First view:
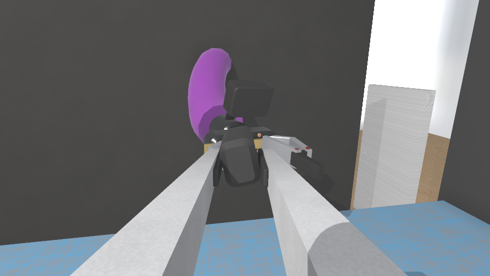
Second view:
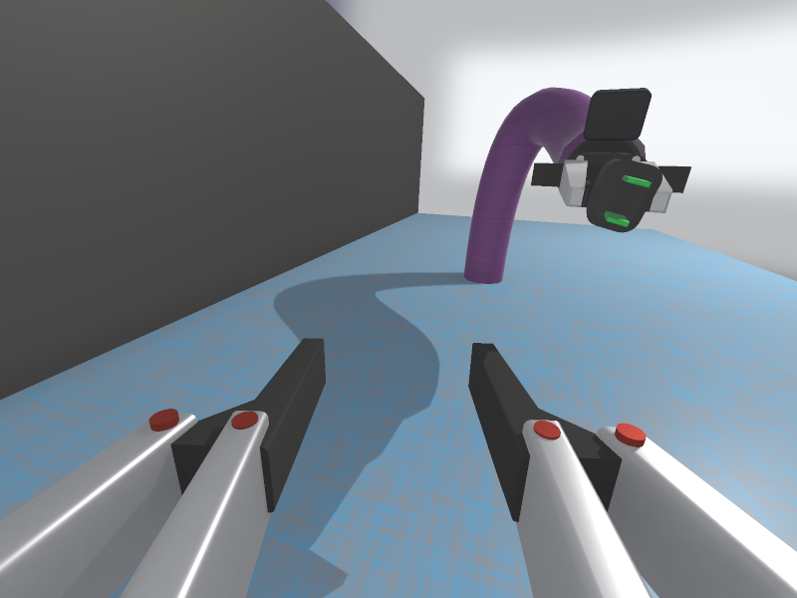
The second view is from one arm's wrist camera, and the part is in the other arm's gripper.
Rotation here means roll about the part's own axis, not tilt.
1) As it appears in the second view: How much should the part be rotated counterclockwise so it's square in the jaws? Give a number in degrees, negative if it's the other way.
13

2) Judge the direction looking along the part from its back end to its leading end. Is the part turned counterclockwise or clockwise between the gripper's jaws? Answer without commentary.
Counterclockwise

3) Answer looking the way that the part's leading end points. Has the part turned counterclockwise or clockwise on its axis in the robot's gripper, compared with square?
Counterclockwise

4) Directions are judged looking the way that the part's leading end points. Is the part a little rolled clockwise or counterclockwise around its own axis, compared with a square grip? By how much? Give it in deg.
13° counterclockwise
